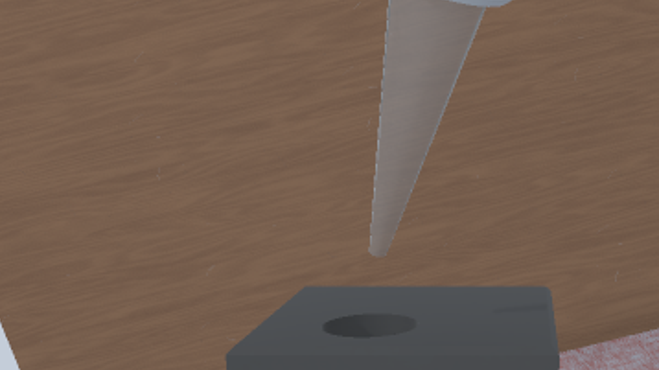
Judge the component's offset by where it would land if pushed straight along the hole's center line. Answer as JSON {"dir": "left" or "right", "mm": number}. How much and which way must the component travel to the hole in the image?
{"dir": "left", "mm": 1}
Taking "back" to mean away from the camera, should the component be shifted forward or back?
back
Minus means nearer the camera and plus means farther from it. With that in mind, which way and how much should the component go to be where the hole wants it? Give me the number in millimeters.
+2 mm
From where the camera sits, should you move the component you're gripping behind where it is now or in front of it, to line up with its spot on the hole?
Behind
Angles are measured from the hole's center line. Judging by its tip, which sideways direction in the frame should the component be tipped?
Right
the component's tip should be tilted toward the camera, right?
yes
